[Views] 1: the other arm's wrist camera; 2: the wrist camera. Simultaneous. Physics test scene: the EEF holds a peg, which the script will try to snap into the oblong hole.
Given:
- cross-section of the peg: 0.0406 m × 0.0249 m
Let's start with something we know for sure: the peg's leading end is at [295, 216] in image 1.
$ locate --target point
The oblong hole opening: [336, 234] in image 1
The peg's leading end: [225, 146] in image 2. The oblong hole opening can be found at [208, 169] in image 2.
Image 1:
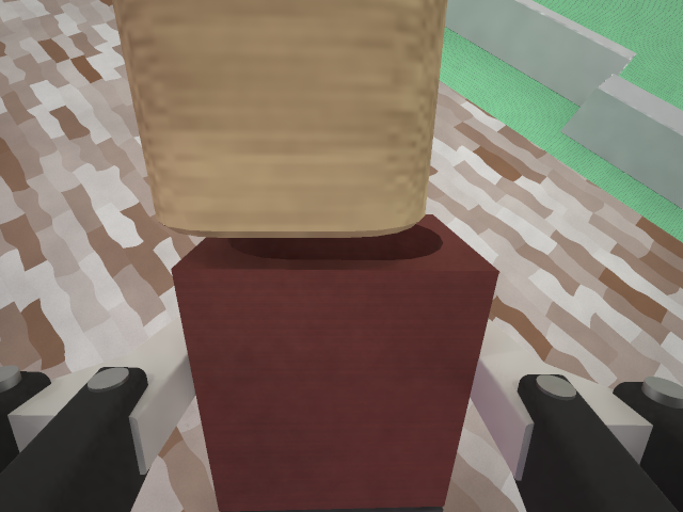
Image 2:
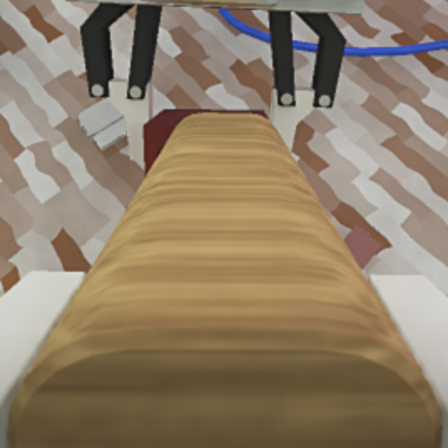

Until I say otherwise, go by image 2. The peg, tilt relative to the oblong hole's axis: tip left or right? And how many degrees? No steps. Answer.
1° left
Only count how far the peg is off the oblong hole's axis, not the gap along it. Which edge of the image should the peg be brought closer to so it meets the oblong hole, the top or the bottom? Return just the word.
bottom
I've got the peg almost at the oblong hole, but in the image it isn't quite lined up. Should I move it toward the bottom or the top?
bottom
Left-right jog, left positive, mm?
7 mm
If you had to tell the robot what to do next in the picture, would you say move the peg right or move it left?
I'd say move it left.
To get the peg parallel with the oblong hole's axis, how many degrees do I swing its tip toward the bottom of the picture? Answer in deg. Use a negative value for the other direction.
1
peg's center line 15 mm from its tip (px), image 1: [291, 114]
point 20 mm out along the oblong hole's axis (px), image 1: [338, 125]
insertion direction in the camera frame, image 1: [-0.02, 0.93, 0.38]
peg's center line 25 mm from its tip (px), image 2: [225, 161]
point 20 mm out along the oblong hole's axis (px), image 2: [205, 181]
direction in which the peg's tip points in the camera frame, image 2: [-0.01, -0.28, 0.96]
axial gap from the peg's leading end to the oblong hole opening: 6 mm
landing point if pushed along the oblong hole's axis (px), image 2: [225, 143]
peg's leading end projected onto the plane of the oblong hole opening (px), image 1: [297, 252]
